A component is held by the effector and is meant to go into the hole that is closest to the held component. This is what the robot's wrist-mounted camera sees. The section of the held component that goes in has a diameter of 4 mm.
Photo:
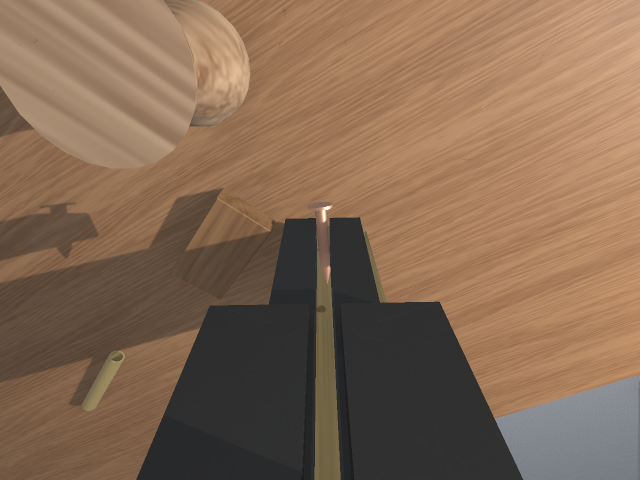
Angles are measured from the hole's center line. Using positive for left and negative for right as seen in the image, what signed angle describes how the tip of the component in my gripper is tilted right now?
-16°
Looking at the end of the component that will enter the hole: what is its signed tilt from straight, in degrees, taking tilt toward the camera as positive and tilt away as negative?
8°
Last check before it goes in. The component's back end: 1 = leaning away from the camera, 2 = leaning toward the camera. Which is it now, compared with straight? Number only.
1
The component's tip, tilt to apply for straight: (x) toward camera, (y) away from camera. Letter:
y
